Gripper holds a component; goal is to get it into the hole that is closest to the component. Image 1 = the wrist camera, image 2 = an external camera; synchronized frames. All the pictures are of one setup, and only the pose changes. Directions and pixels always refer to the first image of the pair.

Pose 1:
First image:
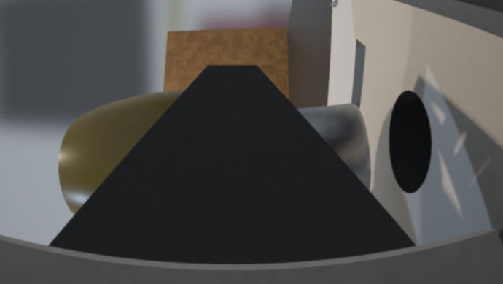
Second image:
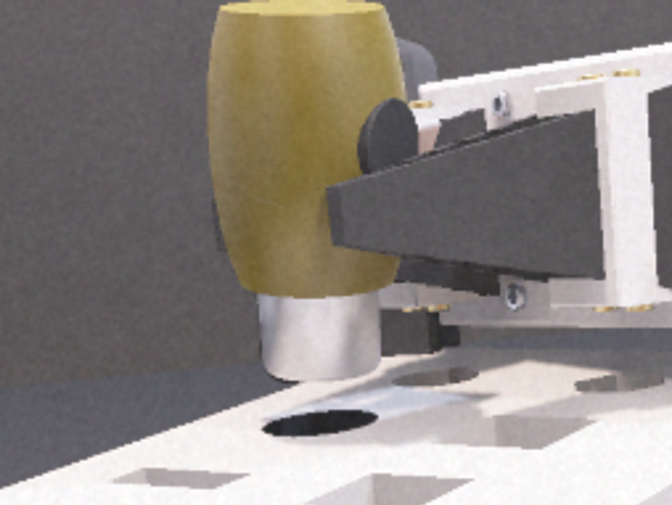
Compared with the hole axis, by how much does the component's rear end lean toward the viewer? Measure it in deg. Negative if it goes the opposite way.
-6
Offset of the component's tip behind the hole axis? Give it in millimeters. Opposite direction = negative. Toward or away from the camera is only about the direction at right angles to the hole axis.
1.1
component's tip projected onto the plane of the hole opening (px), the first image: (405, 151)

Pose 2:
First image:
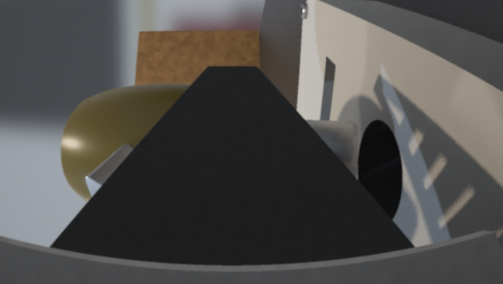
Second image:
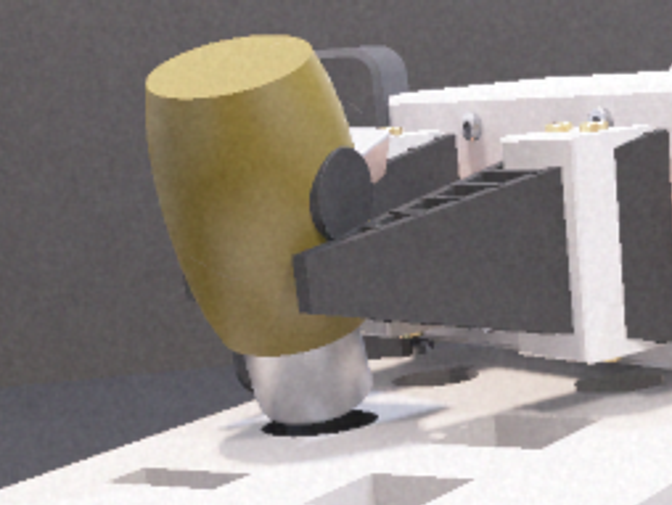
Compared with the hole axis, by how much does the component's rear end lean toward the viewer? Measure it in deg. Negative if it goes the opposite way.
-17
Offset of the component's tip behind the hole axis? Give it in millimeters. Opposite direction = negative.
0.1
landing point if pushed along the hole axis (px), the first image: (376, 173)

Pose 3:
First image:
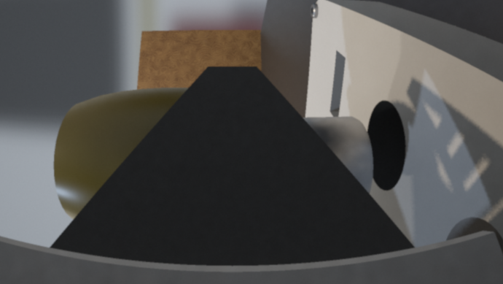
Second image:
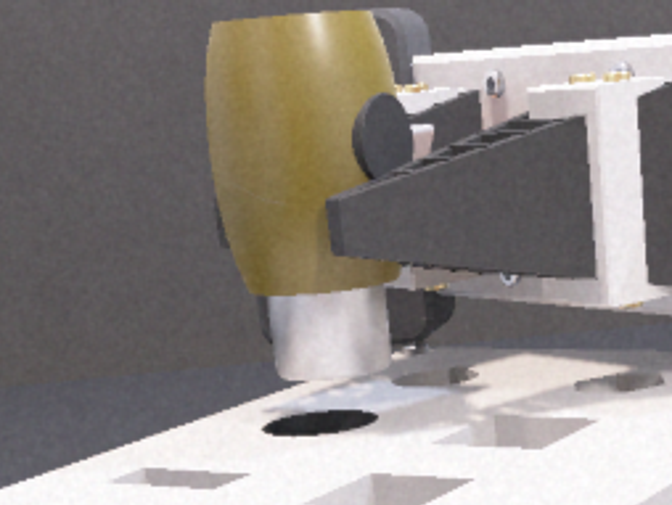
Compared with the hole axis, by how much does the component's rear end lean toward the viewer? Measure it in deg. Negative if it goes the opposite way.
0
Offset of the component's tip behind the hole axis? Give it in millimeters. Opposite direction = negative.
-2.7
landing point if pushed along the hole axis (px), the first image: (389, 161)

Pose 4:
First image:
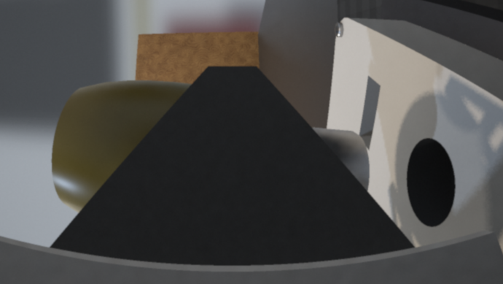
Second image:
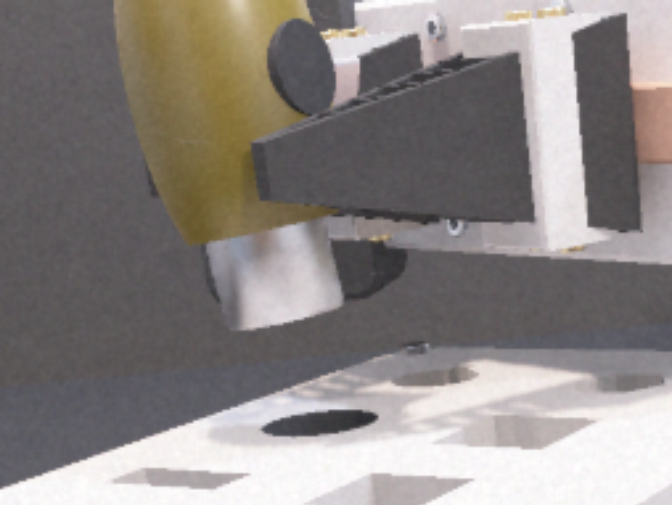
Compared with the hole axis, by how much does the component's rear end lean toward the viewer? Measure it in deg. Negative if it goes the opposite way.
3
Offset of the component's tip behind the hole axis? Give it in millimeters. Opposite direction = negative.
1.8
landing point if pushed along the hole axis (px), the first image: (422, 169)
